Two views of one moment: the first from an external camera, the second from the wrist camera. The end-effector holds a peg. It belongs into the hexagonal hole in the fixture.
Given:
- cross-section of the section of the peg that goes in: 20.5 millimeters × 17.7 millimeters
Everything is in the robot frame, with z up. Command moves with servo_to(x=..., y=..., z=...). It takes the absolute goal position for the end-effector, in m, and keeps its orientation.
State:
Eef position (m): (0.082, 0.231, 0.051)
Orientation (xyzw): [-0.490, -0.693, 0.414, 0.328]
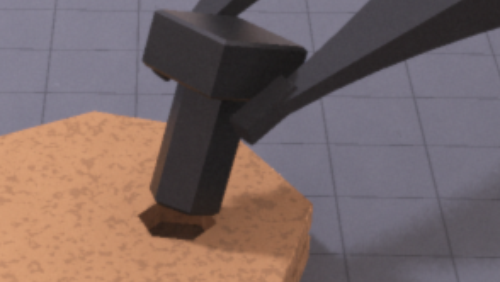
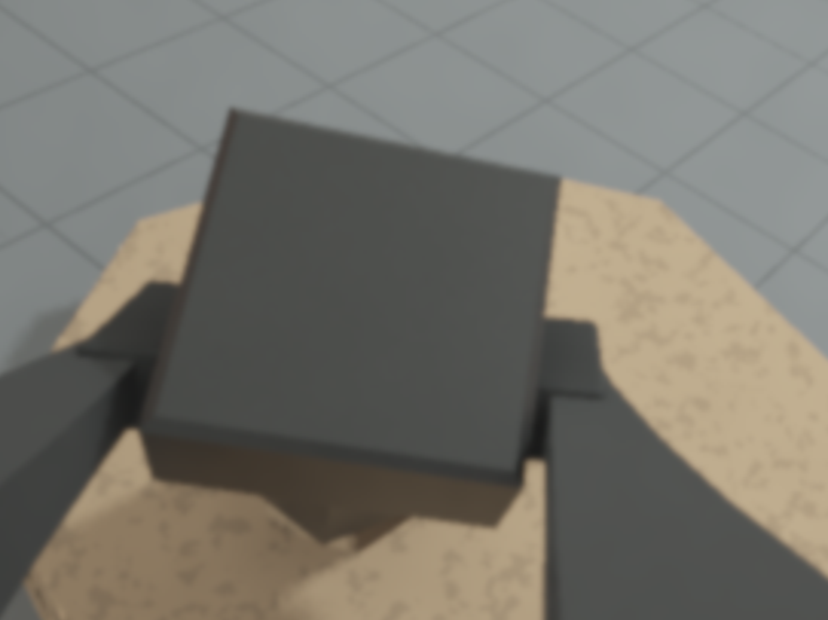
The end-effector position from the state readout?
(0.082, 0.231, 0.051)
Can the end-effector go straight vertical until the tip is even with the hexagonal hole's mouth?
servo_to(x=0.082, y=0.231, z=0.046)
